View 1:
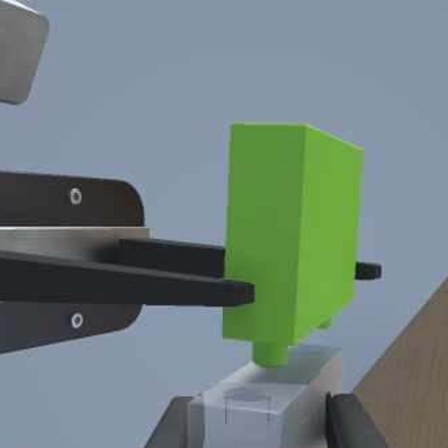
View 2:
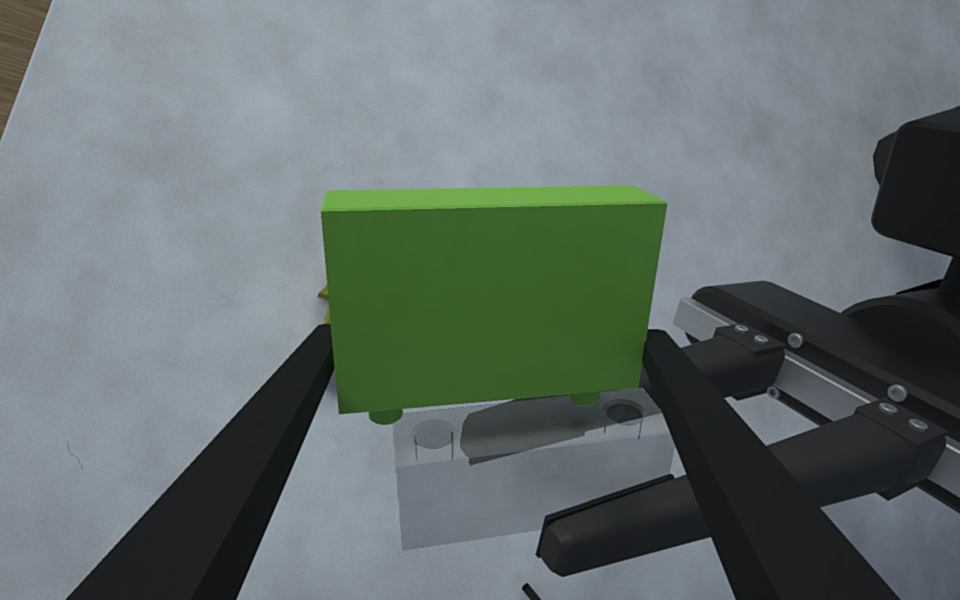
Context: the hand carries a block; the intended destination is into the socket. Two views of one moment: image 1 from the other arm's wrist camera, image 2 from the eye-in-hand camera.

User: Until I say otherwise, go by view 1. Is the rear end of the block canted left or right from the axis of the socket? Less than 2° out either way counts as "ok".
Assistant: ok
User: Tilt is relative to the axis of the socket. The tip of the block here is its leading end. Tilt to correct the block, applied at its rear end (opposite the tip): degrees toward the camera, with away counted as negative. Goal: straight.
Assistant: -1.6°
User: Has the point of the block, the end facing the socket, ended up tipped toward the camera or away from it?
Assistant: Away from it
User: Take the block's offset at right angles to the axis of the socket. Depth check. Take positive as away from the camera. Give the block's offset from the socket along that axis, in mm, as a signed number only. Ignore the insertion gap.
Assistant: +9.3
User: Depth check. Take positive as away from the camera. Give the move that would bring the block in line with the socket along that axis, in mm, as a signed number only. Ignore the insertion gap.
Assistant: -9.3
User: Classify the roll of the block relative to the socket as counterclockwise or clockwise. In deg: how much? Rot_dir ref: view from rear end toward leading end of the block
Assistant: 0.2° clockwise
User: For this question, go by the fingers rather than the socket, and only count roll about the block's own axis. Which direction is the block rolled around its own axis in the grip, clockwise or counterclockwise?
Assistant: Counterclockwise
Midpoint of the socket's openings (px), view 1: (279, 369)
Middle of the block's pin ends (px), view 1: (297, 342)
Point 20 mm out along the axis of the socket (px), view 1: (282, 279)
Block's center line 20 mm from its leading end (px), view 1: (302, 257)
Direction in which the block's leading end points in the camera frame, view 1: [-0.05, 0.99, 0.14]
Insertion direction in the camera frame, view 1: [-0.02, 0.99, 0.11]
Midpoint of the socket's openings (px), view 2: (532, 421)
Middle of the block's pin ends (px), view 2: (487, 407)
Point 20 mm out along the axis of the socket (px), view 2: (537, 343)
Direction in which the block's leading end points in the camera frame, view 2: [-0.02, 0.92, 0.40]
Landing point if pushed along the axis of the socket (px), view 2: (487, 423)
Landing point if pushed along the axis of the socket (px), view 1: (296, 360)
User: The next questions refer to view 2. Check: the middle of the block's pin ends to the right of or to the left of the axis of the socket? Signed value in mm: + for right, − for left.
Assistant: -9.9
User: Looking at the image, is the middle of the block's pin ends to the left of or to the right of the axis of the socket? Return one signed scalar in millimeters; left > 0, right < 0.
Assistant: +9.9
